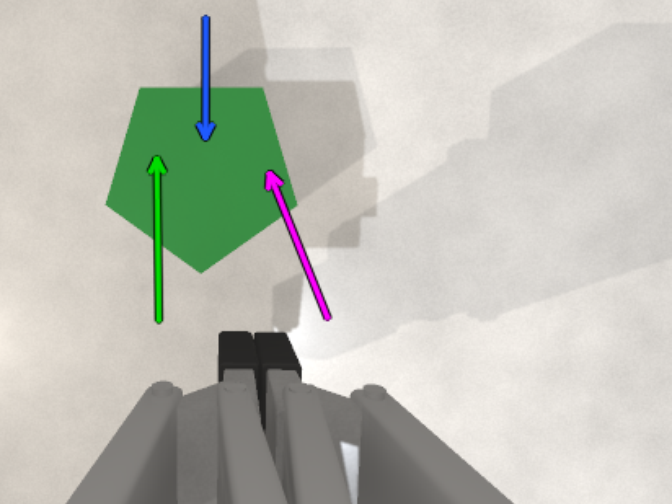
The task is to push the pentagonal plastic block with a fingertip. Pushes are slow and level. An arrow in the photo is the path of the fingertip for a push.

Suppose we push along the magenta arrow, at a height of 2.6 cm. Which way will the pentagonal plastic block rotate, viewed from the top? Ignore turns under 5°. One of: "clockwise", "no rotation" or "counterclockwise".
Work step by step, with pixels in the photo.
The push goes from (327, 317) to (269, 173).
In the photo, it goes mostly up.
The center of mass is at (203, 174).
The push's line passes right of the center of mass.
Pushing up, right of the center of mass, turns it counterclockwise.
Answer: counterclockwise
